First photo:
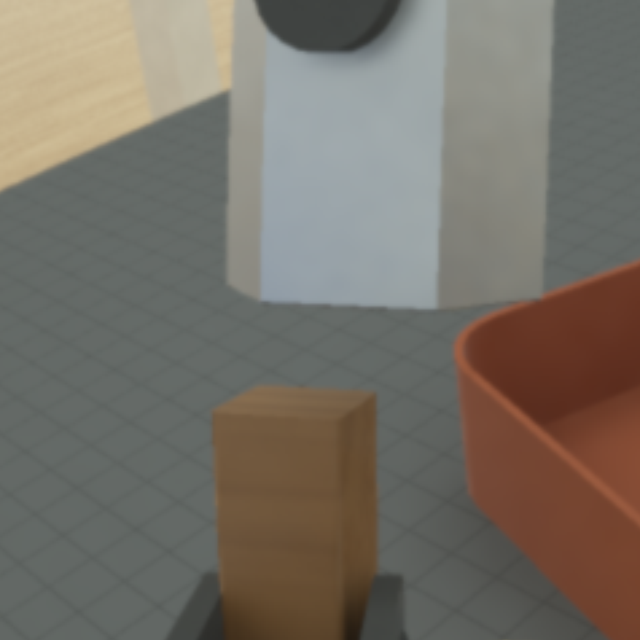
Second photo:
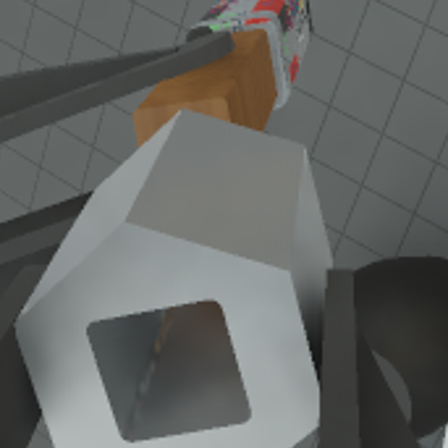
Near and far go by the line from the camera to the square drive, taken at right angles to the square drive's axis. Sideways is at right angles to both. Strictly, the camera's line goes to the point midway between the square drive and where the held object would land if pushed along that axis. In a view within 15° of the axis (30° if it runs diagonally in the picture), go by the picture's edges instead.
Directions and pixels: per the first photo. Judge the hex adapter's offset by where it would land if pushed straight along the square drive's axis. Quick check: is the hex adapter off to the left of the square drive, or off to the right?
It's off to the right.
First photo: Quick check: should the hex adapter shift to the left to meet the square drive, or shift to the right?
It should shift to the left.
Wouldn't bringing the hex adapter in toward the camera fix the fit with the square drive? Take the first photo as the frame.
Yes
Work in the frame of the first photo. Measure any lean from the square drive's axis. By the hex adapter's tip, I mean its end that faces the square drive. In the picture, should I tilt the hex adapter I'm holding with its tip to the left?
No
